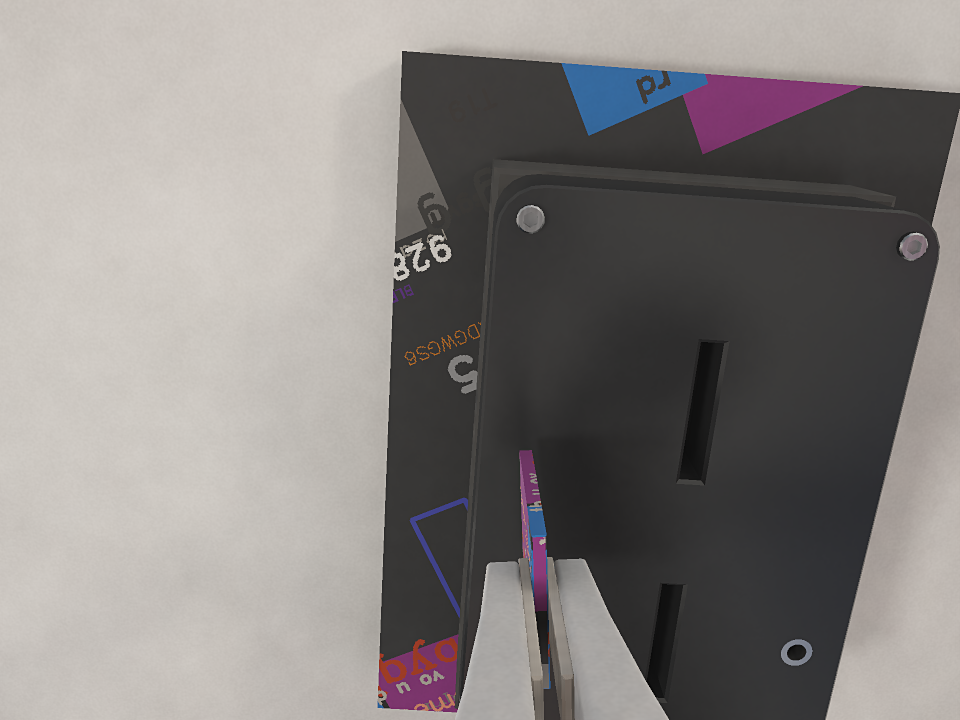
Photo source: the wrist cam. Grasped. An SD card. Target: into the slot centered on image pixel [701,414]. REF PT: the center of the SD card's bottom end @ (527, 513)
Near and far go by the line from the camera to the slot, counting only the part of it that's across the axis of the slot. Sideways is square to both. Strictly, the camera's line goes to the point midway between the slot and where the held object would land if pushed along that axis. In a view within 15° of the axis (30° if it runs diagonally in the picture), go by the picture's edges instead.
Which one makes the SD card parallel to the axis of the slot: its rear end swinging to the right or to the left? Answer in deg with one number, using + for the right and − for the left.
-1
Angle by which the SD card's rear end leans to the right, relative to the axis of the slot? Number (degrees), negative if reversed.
1
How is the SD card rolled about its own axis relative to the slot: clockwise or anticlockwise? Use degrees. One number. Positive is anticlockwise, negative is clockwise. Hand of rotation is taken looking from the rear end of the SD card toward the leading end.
6
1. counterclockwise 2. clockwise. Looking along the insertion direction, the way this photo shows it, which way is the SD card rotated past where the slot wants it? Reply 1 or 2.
1
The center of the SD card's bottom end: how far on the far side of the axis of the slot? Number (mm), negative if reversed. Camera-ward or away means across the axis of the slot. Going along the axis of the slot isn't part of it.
4.6
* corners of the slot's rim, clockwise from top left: (701, 342), (725, 344), (701, 482), (679, 480)
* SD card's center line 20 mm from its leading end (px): (535, 571)
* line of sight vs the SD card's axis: 26 degrees
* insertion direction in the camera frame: [0.00, -0.31, 0.95]
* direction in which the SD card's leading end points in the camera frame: [-0.01, -0.27, 0.96]
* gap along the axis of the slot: 5.4 mm
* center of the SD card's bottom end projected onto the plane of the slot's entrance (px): (525, 499)
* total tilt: 3 degrees
